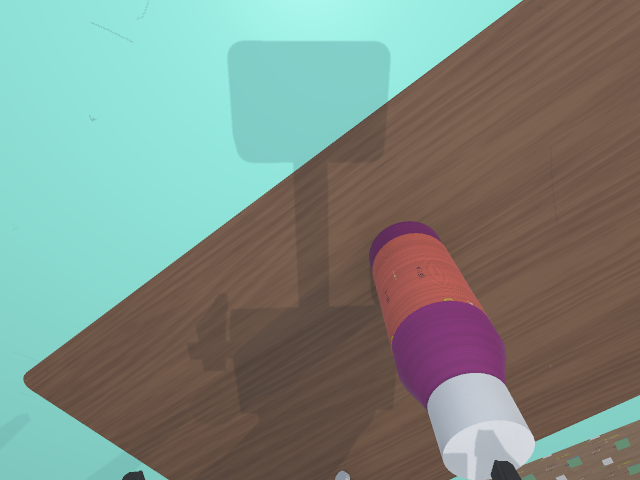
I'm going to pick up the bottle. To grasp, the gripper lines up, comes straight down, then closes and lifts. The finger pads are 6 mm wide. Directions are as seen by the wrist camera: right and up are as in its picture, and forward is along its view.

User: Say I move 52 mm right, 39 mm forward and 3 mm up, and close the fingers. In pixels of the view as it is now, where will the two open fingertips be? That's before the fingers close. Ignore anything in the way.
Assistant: (335, 406) and (591, 399)

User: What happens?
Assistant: It's held firmly, and lifts cleanly.

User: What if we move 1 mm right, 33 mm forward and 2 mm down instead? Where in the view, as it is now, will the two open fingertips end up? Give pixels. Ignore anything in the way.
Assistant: (187, 427) and (454, 419)

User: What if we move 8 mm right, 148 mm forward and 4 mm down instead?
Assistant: (257, 347) and (405, 344)

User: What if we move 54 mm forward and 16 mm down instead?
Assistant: (202, 439) and (435, 433)

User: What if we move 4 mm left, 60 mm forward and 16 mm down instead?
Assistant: (195, 432) and (420, 426)

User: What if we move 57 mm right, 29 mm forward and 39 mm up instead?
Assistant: (349, 310) and (623, 304)

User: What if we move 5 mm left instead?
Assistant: (125, 477) and (473, 467)
